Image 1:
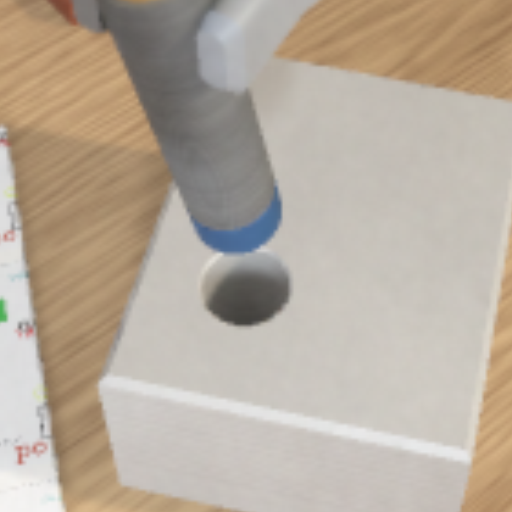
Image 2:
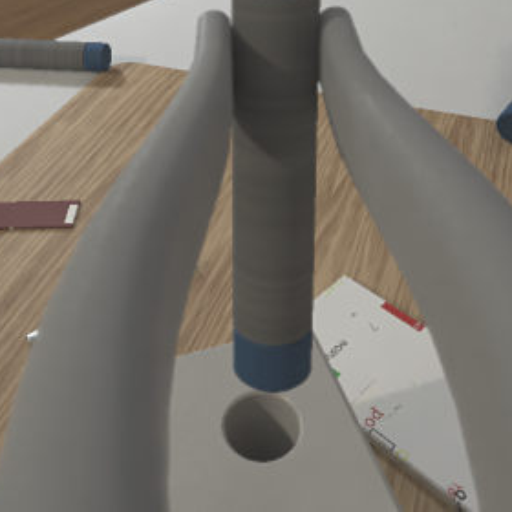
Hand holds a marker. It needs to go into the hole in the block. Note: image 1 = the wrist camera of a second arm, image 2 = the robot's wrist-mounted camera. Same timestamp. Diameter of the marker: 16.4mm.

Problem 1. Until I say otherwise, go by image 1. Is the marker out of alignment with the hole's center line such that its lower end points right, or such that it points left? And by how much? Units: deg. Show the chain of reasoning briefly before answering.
Lower end at [238, 215]
50 mm back along its center line: [188, 76]
If it were straight, that would be at [229, 34]
The difference has a component of 42.1 px left
At about 6.59 px/mm, that's 42.1 / 6.59 = 6.4 mm
Its back end leans asin(6.4 / 50) = 7° that way, so its lower end points right
So: right, 7°
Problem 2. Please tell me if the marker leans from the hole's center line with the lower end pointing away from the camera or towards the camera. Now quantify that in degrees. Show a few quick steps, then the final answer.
If it were straight, the marker would be seen about 34° from end-on
It's seen about 26° from end-on
Its back end leans 34 - 26 = 8° towards the camera, so its lower end points away from the camera
So: away, 8°
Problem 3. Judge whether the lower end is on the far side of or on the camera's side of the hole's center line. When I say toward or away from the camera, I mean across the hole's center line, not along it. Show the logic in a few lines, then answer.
Image 1: lower end at [238, 215], hole at [245, 285]
Image 2: lower end at [272, 368], hole at [262, 424]
Let g be the gap along the axis, d the offset away from image 1's camera, and s the offset to the right in image 1
s ≈ -0.7 mm
In image 1 it looks 12.7 mm out along the axis: 0.51 g + 0.86 d = 12.7
In image 2 it looks 10.3 mm out along the axis: 0.61 g - 0.66 d - 0.45 s = 10.3
Solving: g = 19.7 mm, d = 3.1 mm
So: far side
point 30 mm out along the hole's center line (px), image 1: [241, 196]
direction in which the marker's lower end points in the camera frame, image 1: [0.06, 0.52, 0.85]
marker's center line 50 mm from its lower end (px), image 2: [274, 144]
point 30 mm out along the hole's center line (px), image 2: [260, 323]
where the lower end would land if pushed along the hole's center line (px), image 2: [273, 433]
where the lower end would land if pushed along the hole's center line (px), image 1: [241, 271]
